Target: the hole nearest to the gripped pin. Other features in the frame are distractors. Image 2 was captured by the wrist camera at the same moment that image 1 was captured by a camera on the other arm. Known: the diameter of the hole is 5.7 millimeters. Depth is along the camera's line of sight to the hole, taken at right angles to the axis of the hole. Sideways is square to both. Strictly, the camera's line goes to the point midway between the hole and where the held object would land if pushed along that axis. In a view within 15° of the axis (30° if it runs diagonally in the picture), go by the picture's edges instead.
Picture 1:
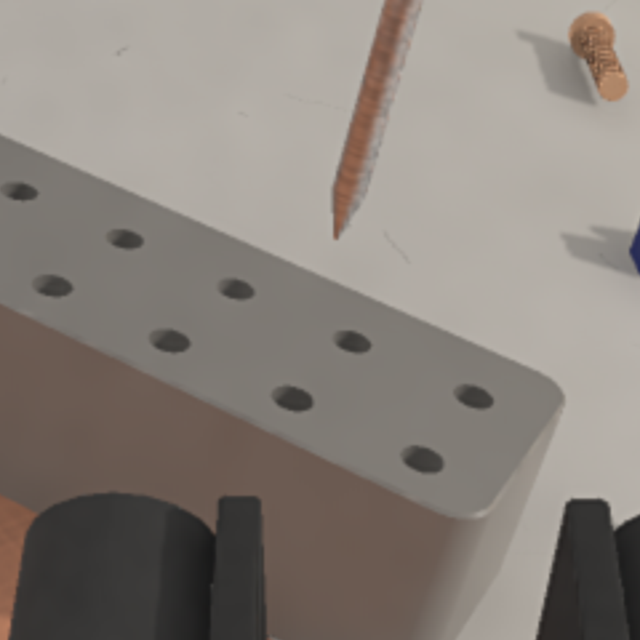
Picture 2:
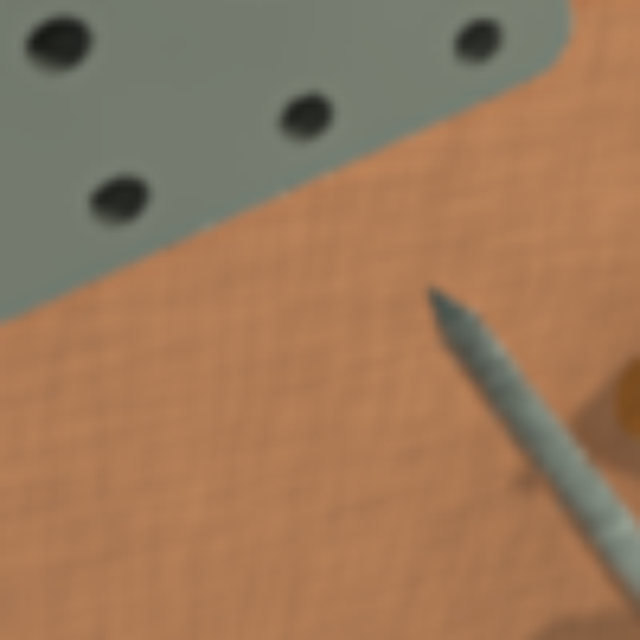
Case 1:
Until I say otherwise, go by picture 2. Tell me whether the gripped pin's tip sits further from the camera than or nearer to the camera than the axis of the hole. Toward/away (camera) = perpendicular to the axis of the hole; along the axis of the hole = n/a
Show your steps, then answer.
Picture 2: leading end at [429, 289], hole at [306, 118]
Picture 1: leading end at [335, 238], hole at [292, 398]
Let g be the gap along the axis, d the offset away from picture 2's camera, and s the offset to the right in picture 2
s ≈ 0.3 mm
In picture 2 it looks 18.4 mm out along the axis: 0.65 g + 0.76 d = 18.4
In picture 1 it looks 19.7 mm out along the axis: 0.84 g - 0.55 d - 0.04 s = 19.7
Solving: g = 25.2 mm, d = 2.7 mm
So: further
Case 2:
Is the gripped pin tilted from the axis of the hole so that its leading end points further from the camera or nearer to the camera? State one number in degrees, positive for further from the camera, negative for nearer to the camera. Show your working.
Leading end at [429, 289]
30 mm back along its center line: [599, 519]
If it were straight, that would be at [601, 533]
The difference has a component of 12.7 px nearer to the camera
At about 7.57 px/mm, that's 12.7 / 7.57 = 1.7 mm
Its rear end leans asin(1.7 / 30) = 3° that way, so its leading end points further from the camera
So: 3
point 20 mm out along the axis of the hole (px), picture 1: [327, 266]
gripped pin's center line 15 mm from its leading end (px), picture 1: [369, 121]
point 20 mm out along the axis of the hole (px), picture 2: [390, 239]
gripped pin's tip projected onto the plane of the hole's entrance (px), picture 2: [320, 132]
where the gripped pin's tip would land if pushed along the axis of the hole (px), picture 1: [290, 409]
